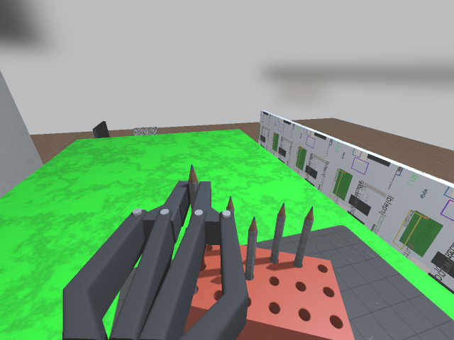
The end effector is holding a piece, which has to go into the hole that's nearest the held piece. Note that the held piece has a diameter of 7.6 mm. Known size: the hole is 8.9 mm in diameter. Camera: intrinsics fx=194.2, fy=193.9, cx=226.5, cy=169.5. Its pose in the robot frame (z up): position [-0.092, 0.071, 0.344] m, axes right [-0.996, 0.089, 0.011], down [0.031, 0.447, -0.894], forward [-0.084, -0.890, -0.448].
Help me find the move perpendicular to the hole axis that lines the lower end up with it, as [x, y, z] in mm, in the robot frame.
[-0.3, -2.9, 0.0]
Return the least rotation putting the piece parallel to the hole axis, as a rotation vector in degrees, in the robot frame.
[5, 0, 0]
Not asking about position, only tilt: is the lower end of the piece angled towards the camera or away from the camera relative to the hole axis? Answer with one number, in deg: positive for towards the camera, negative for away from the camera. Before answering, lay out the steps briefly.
If it were straight, the piece would be seen about 38° from end-on
It's seen about 33° from end-on
Its top leans 38 - 33 = 5° towards the camera, so its lower end points away from the camera
Answer: -5
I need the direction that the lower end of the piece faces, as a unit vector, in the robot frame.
[0.00, -0.09, -1.00]
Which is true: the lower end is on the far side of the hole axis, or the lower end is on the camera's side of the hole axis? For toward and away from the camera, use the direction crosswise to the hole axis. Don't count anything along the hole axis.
Camera's side
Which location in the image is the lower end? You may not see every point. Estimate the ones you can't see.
[200, 264]
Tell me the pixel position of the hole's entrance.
[201, 266]
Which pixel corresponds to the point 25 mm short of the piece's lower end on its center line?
[199, 247]
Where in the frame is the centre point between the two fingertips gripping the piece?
[195, 191]
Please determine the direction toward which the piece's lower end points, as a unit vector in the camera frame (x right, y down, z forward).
[-0.02, 0.85, 0.52]
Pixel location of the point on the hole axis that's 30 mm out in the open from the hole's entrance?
[199, 244]
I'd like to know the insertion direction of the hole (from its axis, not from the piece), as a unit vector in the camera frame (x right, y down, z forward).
[-0.01, 0.89, 0.45]
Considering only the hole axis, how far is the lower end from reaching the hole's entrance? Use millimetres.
7.2 mm
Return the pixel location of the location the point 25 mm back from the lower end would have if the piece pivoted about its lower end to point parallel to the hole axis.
[199, 245]
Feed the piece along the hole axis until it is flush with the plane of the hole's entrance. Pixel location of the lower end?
[201, 269]
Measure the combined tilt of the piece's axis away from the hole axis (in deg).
5
